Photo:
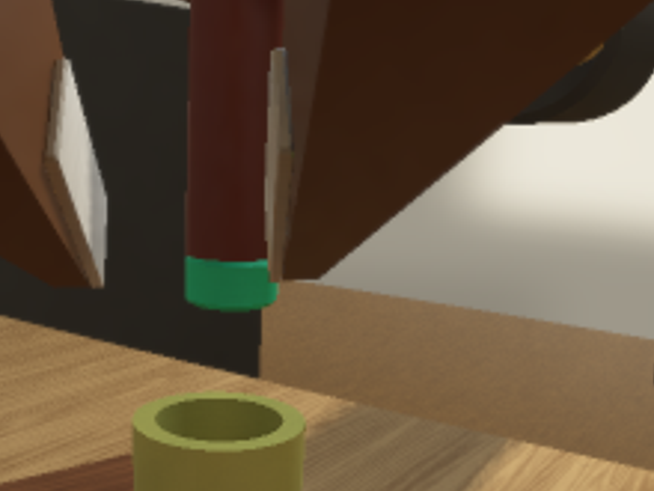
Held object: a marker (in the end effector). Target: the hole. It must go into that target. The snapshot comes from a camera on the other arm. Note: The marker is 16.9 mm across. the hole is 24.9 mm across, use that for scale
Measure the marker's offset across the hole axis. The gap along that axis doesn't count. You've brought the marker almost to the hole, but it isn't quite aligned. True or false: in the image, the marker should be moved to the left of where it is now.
True

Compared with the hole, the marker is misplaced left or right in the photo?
Right
